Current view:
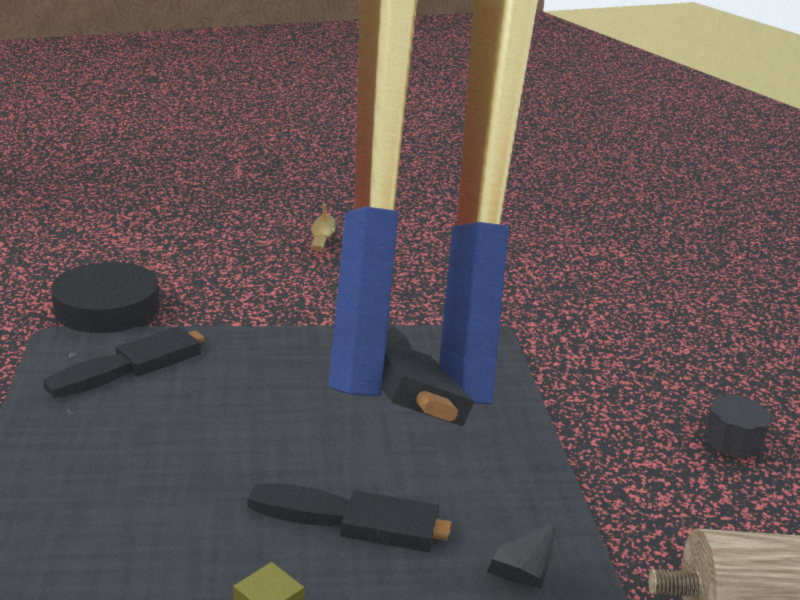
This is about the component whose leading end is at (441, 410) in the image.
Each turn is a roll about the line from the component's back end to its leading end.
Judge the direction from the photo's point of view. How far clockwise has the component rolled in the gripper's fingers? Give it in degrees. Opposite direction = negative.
14
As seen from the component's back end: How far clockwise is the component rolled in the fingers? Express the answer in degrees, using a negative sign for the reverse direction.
-14
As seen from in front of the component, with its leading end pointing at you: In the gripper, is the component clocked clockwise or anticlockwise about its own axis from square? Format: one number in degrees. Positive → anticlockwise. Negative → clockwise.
-14
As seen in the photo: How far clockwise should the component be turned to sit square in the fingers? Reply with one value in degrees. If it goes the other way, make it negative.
-14
